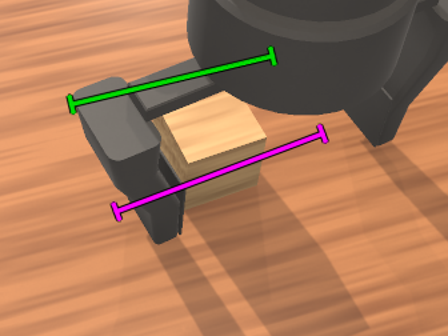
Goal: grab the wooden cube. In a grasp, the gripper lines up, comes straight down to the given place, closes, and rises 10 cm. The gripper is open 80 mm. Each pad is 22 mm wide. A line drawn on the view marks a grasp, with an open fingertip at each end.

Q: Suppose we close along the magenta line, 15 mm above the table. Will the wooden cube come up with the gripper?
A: Yes
